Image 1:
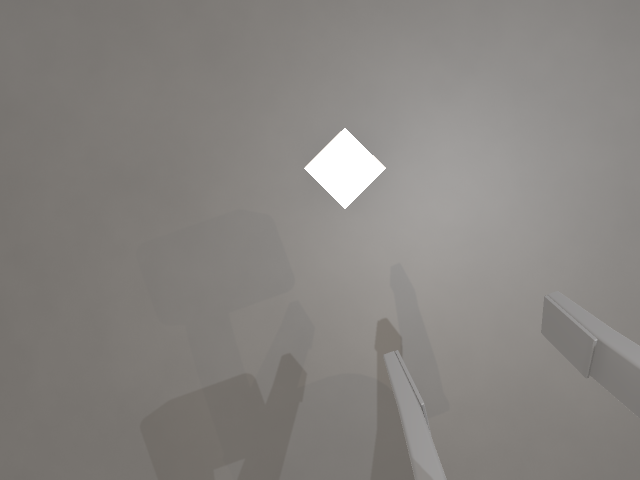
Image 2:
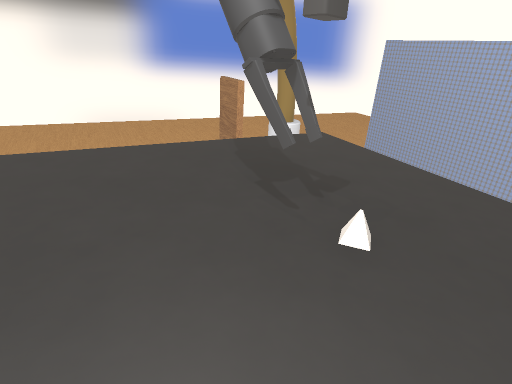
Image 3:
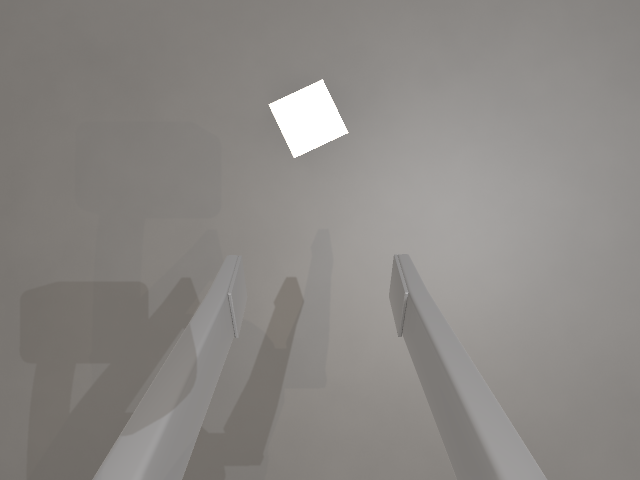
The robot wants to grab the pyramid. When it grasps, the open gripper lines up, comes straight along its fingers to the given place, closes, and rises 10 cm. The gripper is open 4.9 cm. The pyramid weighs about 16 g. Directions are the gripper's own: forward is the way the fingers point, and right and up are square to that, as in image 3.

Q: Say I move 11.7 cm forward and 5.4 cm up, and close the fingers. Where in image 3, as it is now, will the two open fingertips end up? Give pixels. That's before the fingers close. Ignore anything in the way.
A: (269, 51) and (365, 51)

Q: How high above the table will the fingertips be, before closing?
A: 3.3 cm

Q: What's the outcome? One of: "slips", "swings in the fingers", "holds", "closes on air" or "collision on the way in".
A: closes on air

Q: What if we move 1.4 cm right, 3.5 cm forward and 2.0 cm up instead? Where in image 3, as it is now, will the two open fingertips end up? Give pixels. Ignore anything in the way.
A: (291, 177) and (419, 177)

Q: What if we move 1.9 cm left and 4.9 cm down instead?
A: (210, 373) and (332, 372)

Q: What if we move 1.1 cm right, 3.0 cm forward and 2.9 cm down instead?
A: (287, 286) and (398, 285)

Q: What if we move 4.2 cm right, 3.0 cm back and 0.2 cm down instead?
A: (382, 351) and (561, 350)
